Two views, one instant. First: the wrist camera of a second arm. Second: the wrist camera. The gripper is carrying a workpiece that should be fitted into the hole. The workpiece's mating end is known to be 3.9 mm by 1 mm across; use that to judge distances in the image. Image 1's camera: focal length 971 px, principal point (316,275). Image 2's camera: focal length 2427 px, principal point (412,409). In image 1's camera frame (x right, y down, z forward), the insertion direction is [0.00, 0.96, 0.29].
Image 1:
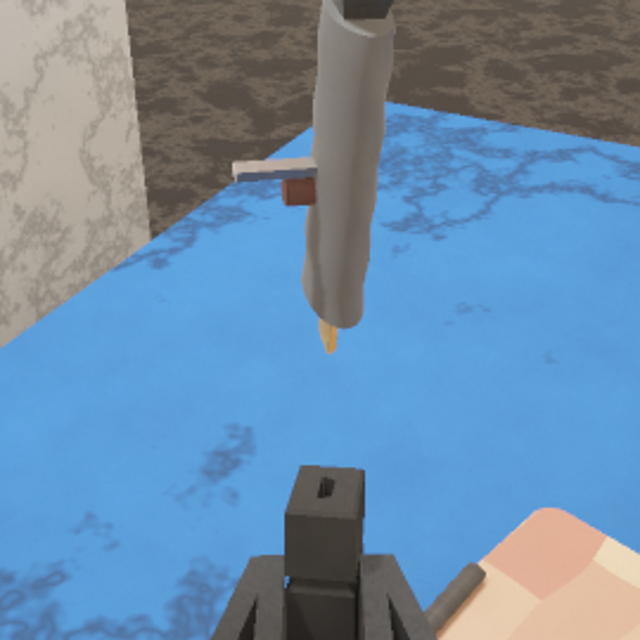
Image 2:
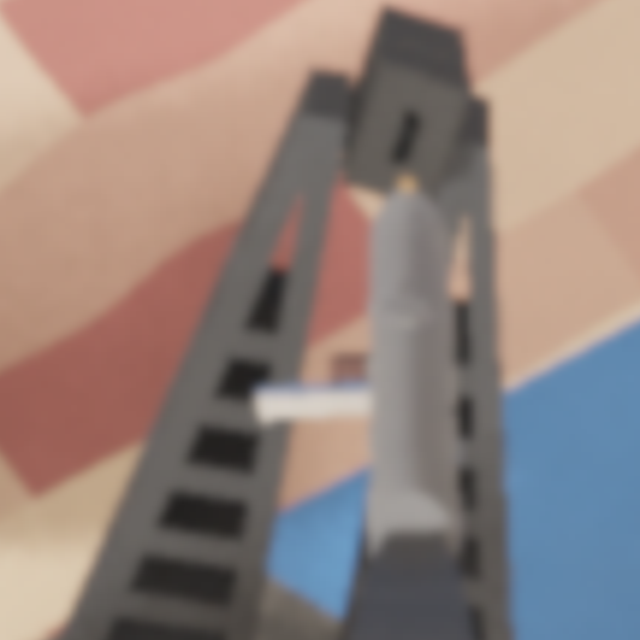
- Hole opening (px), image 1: (326,487)
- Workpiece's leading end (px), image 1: (327,343)
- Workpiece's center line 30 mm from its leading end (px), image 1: (353,59)
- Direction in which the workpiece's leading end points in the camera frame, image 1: [-0.06, 0.79, 0.61]
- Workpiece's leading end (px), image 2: (409,196)
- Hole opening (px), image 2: (406,138)
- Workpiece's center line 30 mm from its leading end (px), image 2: (414,505)
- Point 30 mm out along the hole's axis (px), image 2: (412,258)
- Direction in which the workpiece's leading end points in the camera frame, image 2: [-0.01, -0.67, 0.75]
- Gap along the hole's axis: 16 mm
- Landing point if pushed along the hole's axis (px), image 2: (406,138)
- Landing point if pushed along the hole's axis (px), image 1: (326,487)
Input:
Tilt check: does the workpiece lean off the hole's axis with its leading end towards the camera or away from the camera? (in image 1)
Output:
Away
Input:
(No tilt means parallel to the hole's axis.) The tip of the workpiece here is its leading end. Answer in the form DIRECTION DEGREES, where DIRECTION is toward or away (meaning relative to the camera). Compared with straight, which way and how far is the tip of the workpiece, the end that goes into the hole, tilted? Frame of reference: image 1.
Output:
away 21
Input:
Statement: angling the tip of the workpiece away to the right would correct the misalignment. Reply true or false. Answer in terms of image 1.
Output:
true
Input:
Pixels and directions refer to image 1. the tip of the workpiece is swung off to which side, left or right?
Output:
left
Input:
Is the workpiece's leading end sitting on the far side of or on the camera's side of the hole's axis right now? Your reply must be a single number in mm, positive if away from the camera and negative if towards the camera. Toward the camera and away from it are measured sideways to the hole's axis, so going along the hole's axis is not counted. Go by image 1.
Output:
0
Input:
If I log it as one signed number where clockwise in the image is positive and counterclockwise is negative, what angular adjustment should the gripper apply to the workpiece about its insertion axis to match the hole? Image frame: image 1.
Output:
22°
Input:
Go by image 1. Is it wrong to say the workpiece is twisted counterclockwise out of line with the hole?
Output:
No
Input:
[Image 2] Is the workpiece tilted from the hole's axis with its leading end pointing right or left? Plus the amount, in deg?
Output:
0°
